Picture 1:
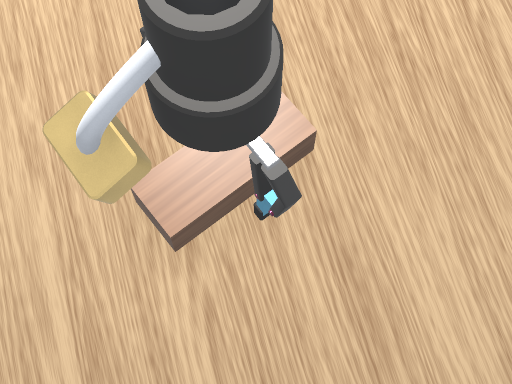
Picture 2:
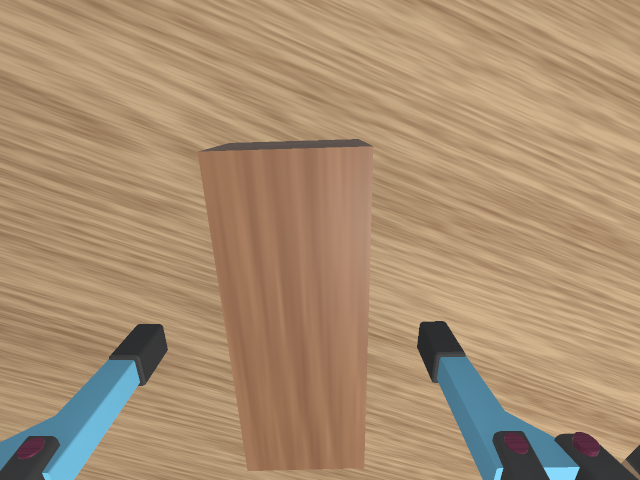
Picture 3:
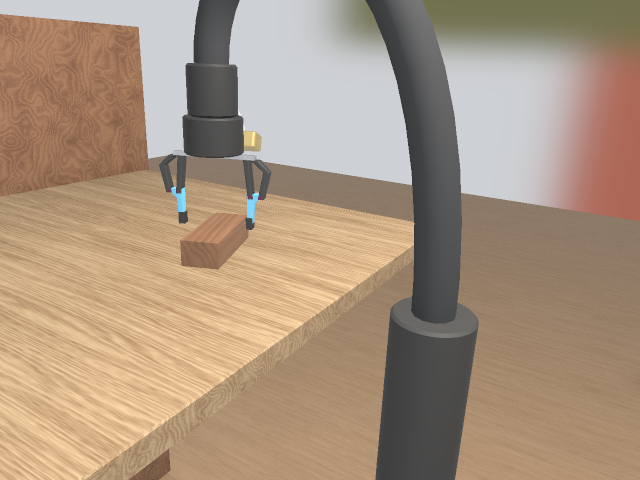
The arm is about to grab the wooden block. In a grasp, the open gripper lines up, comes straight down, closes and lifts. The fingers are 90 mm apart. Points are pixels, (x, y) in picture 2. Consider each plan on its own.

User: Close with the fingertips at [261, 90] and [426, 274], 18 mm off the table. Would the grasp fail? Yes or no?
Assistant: Yes

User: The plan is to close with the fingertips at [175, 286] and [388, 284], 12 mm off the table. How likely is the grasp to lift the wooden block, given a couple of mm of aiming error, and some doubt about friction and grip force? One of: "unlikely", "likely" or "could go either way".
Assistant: likely

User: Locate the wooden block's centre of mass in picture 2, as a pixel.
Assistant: [300, 313]
